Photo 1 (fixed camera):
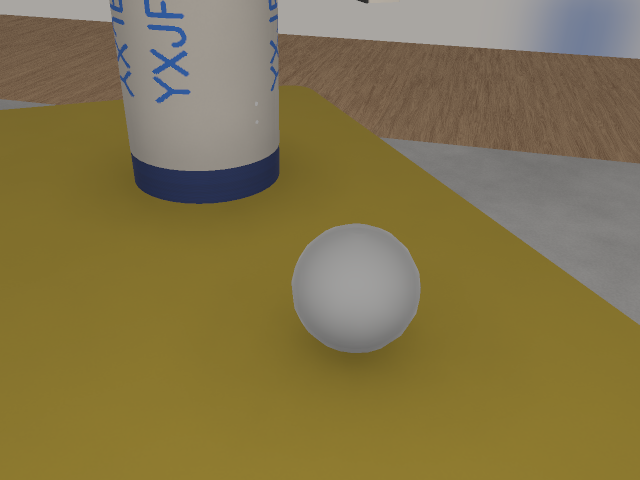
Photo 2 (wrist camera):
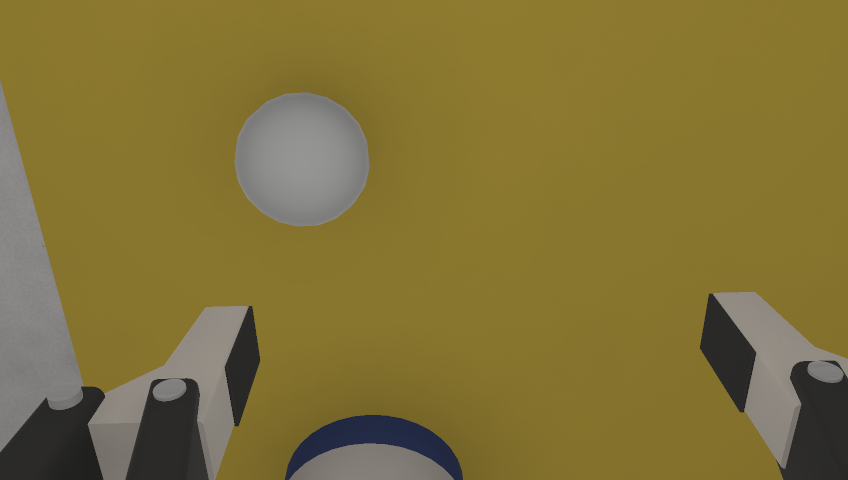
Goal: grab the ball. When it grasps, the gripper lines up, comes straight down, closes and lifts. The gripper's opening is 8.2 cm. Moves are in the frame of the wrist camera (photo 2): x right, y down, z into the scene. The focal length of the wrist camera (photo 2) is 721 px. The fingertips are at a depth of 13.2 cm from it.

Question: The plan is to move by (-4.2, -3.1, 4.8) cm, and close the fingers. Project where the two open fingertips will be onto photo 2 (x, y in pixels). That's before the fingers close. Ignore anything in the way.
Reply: (132, 184) and (460, 175)

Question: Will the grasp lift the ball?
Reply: No
